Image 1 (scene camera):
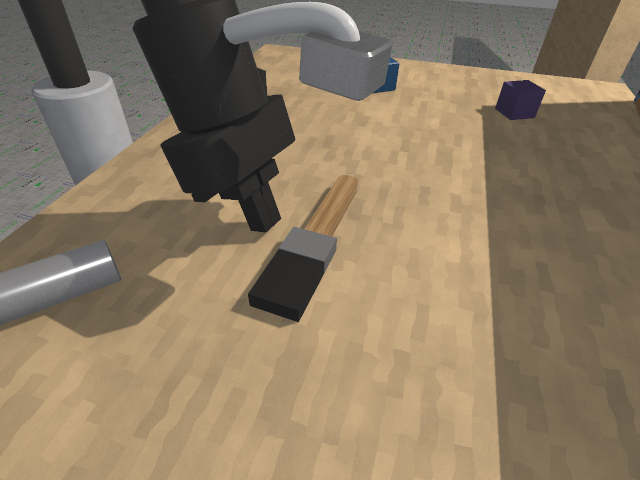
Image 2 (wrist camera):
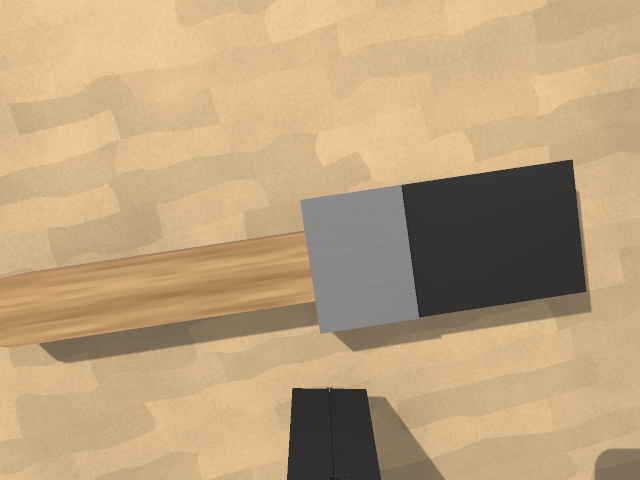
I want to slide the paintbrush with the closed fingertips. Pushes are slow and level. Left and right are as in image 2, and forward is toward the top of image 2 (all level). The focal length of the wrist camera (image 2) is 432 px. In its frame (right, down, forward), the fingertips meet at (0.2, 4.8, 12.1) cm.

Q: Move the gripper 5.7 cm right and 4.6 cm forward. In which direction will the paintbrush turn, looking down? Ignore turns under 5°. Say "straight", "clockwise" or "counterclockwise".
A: counterclockwise
